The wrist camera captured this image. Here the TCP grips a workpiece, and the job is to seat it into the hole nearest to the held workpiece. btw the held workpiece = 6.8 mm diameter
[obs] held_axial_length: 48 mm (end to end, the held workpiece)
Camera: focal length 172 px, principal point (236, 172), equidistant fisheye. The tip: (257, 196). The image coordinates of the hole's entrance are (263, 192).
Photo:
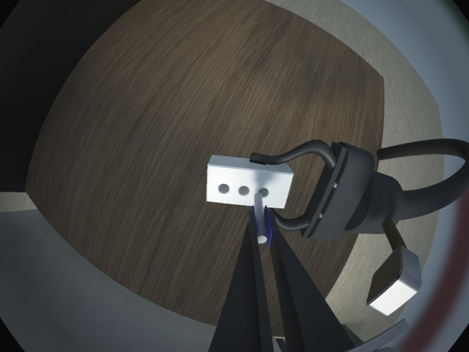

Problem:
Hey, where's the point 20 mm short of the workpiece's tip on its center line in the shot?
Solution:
(259, 211)
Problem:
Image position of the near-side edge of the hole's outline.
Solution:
(262, 188)
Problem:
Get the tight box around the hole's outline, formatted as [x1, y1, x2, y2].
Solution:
[258, 188, 268, 197]
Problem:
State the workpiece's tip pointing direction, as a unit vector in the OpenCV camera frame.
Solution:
[0.06, -0.42, 0.90]
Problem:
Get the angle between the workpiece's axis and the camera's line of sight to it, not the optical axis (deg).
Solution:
33 degrees
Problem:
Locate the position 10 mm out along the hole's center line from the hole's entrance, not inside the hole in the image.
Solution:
(265, 199)
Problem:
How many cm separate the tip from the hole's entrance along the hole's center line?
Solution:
0.25 cm
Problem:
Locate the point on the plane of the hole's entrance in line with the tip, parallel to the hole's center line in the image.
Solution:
(257, 194)
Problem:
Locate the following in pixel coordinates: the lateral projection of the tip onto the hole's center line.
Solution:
(264, 194)
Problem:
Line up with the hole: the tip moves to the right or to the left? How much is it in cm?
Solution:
Right, 0.52 cm
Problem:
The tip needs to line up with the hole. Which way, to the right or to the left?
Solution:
Right
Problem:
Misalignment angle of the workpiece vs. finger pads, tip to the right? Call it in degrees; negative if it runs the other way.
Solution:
4
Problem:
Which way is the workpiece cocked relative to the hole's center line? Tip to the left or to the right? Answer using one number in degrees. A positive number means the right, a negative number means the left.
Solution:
2
